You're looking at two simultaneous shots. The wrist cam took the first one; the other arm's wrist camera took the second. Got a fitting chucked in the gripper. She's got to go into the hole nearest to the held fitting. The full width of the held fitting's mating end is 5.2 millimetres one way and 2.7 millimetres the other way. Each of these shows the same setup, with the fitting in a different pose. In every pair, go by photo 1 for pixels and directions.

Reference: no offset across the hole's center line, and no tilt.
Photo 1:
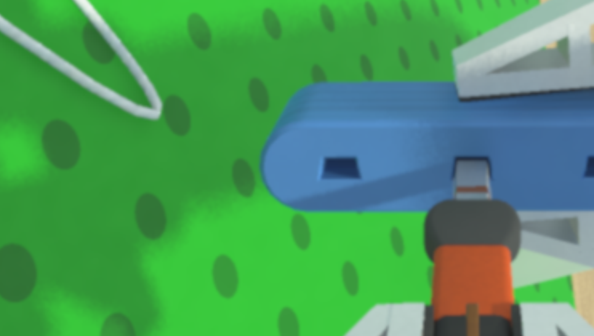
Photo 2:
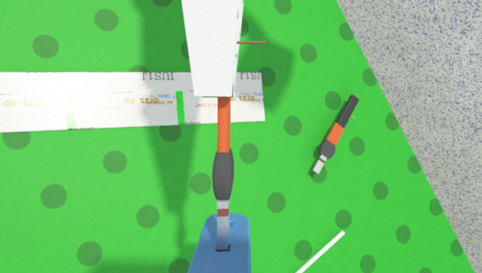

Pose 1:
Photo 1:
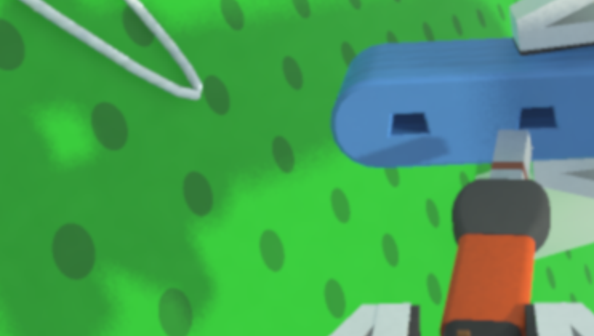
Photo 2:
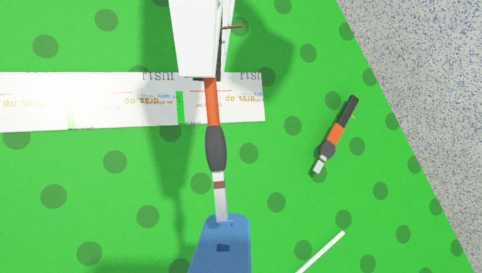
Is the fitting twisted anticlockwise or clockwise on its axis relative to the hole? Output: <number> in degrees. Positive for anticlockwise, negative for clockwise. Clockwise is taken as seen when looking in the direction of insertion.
0.0
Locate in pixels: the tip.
(513, 138)
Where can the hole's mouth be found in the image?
(537, 118)
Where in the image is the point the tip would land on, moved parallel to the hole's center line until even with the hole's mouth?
(511, 122)
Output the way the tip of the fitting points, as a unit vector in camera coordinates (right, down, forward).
[0.12, -0.36, 0.93]
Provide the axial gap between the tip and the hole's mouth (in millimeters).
5.8 mm

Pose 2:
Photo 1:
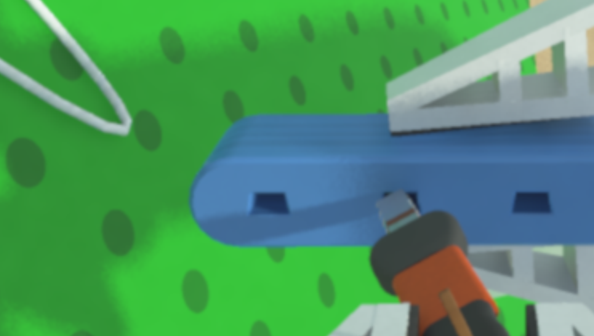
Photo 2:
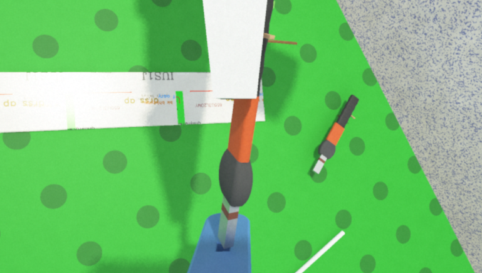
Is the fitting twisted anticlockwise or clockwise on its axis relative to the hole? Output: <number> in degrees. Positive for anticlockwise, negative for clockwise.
23.2
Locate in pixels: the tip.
(392, 202)
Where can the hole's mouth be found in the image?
(400, 204)
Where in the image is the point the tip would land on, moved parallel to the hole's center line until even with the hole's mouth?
(393, 200)
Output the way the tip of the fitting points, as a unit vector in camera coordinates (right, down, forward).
[-0.26, -0.11, 0.96]
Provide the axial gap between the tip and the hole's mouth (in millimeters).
0.8 mm
